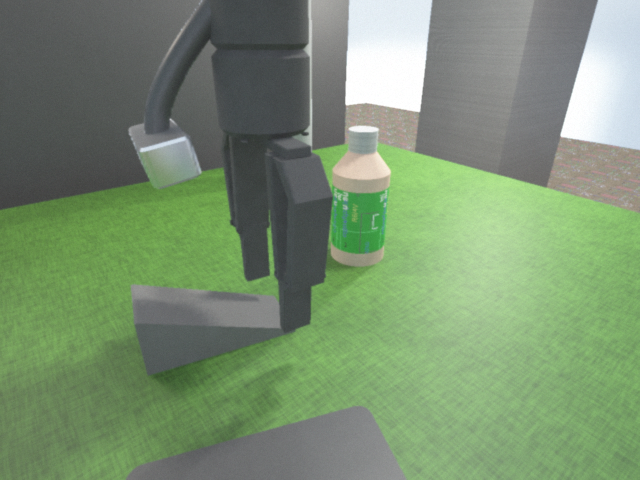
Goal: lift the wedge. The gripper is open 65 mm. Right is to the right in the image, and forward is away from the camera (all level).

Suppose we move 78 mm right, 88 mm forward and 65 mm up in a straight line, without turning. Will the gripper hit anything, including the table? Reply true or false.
true
